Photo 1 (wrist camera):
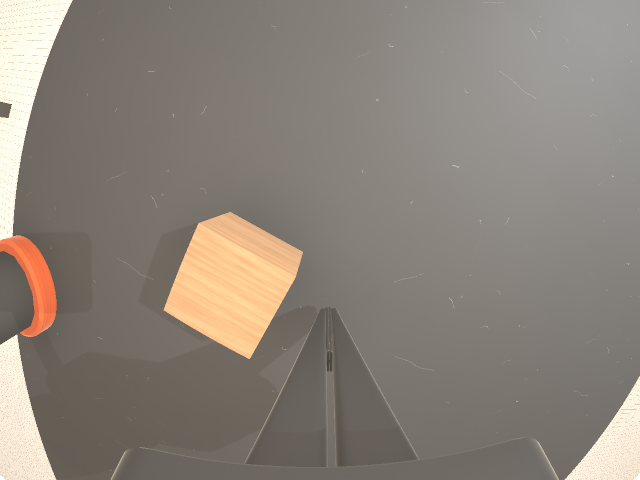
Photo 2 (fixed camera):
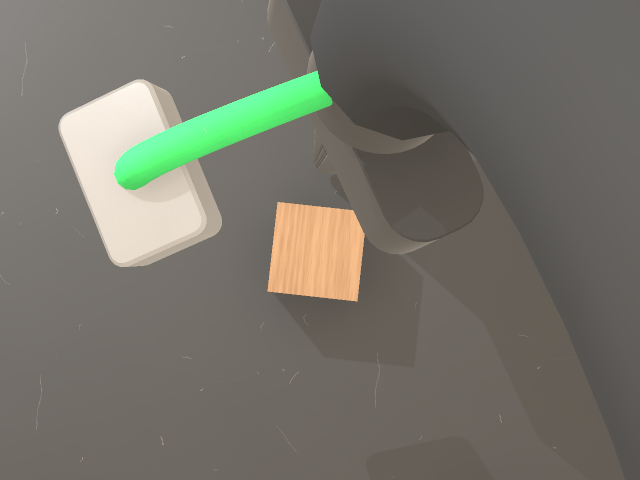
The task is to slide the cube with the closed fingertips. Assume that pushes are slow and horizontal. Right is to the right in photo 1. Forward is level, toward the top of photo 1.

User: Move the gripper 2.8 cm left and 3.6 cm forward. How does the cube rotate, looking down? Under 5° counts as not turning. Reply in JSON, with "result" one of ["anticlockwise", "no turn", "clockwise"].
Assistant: {"result": "anticlockwise"}

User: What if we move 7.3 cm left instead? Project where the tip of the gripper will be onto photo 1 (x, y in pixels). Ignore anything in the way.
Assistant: [207, 312]
